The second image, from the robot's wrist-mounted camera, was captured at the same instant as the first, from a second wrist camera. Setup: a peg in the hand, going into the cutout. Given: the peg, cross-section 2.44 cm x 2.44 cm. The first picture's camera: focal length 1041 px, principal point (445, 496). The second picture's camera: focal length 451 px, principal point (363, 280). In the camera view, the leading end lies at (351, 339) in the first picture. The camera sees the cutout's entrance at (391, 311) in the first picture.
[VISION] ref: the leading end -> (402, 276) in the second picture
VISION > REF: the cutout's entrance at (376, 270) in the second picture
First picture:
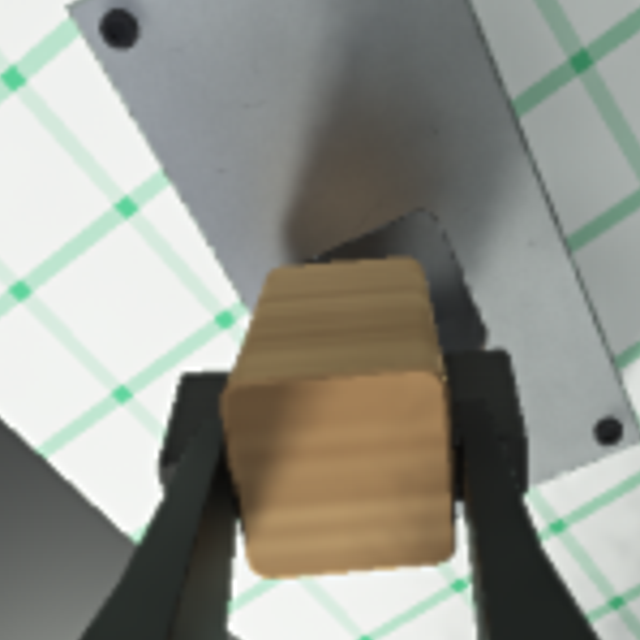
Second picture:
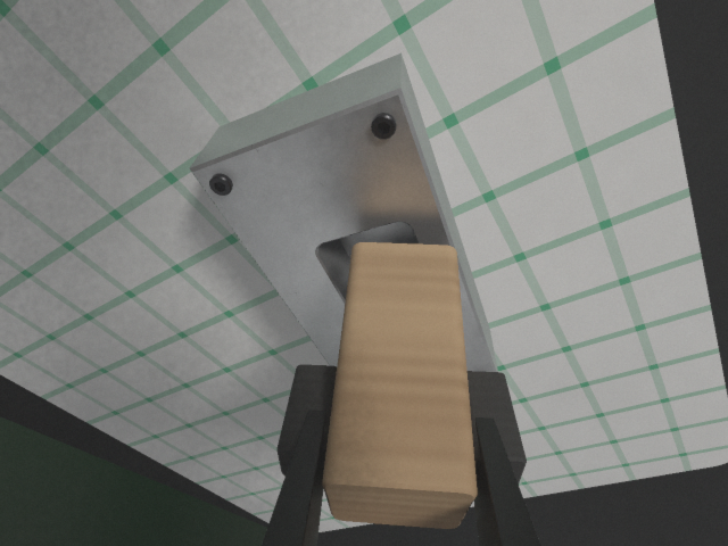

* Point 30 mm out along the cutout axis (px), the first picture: (395, 397)
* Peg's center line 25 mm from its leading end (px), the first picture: (348, 393)
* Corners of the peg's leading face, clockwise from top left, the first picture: (266, 270), (419, 258), (430, 403), (286, 415)
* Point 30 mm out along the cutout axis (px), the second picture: (370, 363)
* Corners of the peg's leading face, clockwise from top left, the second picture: (354, 241), (455, 245), (444, 307), (357, 303)
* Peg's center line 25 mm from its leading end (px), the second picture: (400, 365)
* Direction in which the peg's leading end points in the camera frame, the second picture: [0.07, -0.76, 0.65]
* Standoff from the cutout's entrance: 4.6 mm
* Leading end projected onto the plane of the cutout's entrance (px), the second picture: (402, 265)
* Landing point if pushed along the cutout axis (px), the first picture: (351, 327)
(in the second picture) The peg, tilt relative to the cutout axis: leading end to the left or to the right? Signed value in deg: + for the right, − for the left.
0.6
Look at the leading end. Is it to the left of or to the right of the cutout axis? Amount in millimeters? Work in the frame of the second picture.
6.5 mm right
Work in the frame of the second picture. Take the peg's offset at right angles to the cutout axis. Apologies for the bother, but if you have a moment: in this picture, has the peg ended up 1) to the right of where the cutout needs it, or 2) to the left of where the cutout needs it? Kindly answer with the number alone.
1
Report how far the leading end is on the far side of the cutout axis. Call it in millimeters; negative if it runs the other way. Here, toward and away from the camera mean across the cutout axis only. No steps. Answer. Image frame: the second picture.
-2.3
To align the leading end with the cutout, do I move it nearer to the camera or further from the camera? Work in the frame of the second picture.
Further
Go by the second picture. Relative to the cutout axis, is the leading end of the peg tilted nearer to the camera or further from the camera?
Nearer
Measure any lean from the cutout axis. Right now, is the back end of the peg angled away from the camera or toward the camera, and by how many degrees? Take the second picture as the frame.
Away from the camera, 7.2 degrees
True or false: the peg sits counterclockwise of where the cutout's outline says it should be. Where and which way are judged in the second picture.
False.
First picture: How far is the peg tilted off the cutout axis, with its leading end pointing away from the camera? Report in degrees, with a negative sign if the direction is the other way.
7.2
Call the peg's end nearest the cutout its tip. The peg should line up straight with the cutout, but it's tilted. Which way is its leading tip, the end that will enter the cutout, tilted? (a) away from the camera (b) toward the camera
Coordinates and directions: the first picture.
a
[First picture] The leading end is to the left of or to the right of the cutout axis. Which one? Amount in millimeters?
6.3 mm left
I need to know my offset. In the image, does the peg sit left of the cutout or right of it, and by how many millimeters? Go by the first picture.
Left of it, 6.3 mm
